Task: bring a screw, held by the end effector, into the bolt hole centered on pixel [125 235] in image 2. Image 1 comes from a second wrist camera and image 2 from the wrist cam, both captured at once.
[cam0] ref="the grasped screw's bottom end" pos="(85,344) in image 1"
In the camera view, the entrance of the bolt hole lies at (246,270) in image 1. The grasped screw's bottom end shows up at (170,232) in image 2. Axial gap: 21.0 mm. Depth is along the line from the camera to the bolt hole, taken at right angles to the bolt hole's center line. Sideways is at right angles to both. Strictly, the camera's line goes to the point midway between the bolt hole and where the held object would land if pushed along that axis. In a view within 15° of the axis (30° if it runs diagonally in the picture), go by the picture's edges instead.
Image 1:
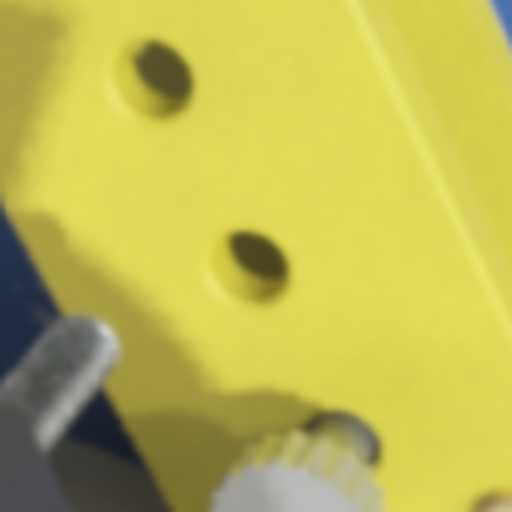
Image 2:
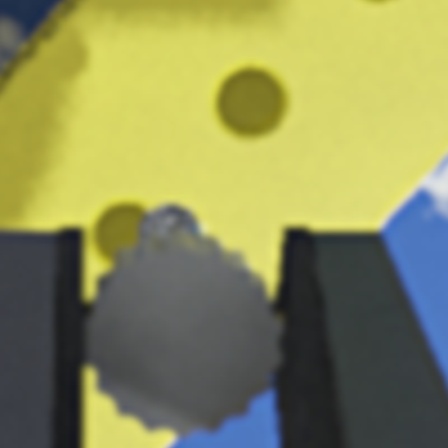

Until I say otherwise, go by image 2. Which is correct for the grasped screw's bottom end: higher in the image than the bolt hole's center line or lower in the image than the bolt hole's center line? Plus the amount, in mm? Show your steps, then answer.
Tip at (170,232), bolt hole at (125,235)
Gap along the axis ≈ 21.0 mm
Pushed straight in, it lands at (159,178)
Its miss has a component of 56.8 px toward the top of the picture
Scale that way ≈ 10.98 px/mm
Offset = 56.8 / 10.98 = 5.2 mm
=> 5.2 mm higher
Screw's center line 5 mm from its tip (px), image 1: (54,382)
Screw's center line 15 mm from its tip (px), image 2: (175,282)
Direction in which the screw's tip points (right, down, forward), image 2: [0.02, -0.22, 0.97]
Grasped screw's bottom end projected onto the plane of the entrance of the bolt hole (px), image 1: (198,209)
